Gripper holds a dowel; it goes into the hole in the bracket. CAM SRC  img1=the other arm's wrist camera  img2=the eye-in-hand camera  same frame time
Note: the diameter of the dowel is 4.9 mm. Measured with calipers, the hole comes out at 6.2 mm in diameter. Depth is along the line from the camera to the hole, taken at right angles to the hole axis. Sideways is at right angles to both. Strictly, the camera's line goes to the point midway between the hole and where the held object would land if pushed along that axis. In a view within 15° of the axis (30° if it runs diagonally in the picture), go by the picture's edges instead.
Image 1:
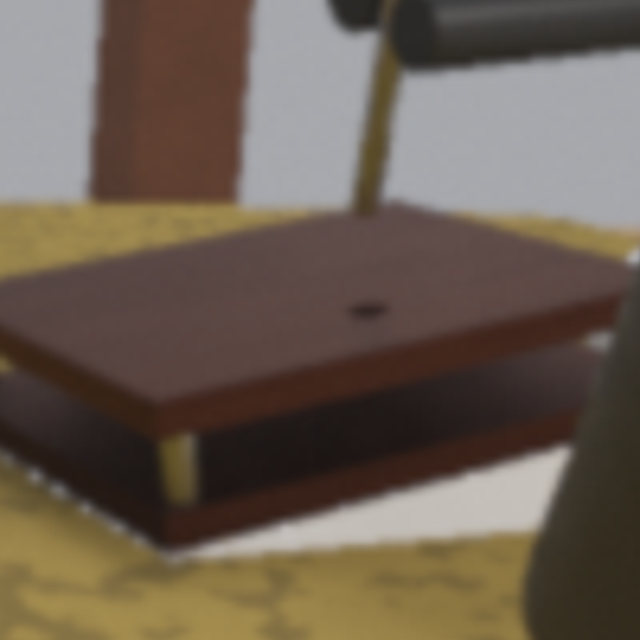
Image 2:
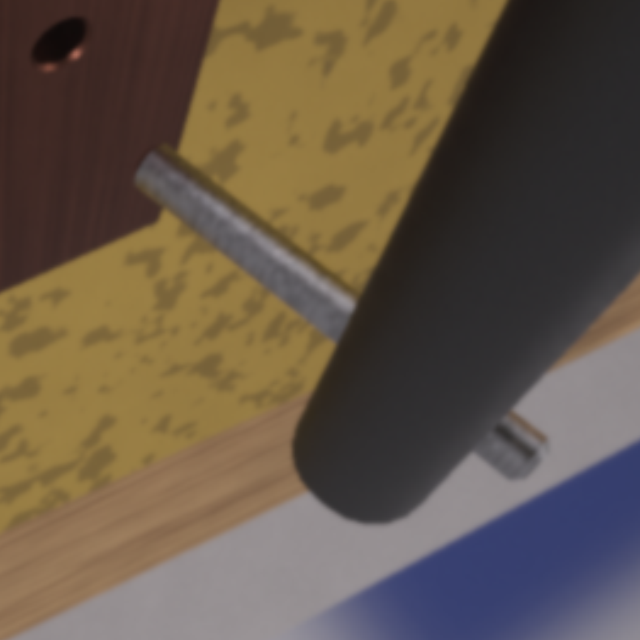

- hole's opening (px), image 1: (368, 310)
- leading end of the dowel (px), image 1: (363, 214)
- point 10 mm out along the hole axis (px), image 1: (364, 248)
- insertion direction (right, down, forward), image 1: [0.08, 0.96, 0.28]
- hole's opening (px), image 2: (61, 44)
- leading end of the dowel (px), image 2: (145, 160)
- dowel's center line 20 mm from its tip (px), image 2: (307, 286)
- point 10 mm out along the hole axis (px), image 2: (111, 119)
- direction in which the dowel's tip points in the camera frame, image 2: [-0.73, -0.64, 0.25]
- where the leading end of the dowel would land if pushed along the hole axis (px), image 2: (66, 42)
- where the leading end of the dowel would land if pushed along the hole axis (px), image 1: (370, 310)
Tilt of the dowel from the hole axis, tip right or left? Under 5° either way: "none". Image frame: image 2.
left
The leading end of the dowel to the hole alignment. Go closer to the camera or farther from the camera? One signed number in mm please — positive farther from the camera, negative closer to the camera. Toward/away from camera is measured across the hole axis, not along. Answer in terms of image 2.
-0.3
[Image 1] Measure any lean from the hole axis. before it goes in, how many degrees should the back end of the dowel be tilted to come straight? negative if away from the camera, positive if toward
-12.8°
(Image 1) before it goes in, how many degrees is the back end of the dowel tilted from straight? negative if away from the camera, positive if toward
+12.8°
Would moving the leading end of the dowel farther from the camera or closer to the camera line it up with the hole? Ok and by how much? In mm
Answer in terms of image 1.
0.5 mm farther
